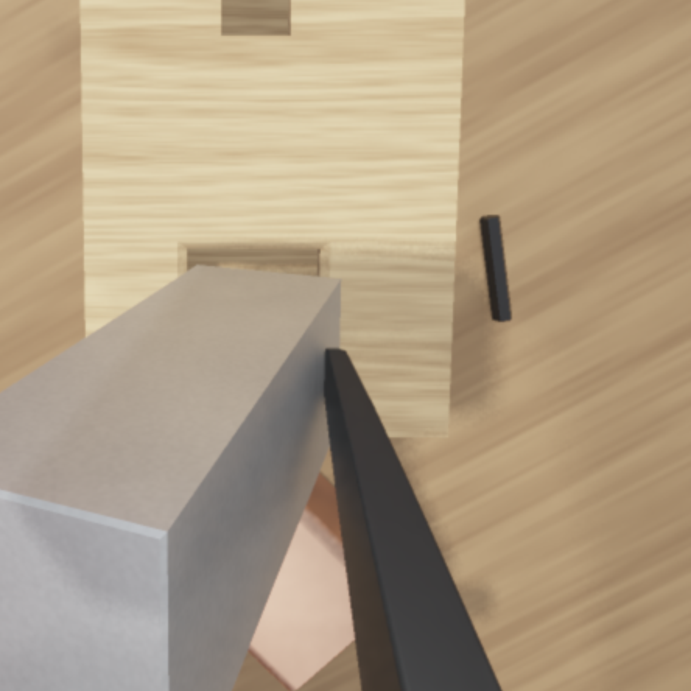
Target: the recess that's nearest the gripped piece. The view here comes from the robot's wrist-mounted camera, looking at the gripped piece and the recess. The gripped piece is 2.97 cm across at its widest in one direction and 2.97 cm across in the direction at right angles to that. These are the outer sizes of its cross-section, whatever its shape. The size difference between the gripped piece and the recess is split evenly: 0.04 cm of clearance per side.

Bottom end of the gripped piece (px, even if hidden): (266, 342)
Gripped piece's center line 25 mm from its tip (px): (226, 391)
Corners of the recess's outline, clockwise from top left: (186, 250), (321, 250), (319, 381), (186, 380)
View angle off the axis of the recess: 18°
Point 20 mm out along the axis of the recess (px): (260, 347)
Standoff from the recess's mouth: 17.1 mm
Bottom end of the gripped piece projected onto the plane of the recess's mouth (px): (259, 316)

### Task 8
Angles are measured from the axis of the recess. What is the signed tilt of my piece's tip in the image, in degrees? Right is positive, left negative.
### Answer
20°

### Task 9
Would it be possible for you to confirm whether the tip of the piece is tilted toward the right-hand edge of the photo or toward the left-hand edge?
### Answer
It is tilted toward the right-hand edge.

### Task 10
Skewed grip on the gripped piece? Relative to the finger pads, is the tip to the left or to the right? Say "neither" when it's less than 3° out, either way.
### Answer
Right
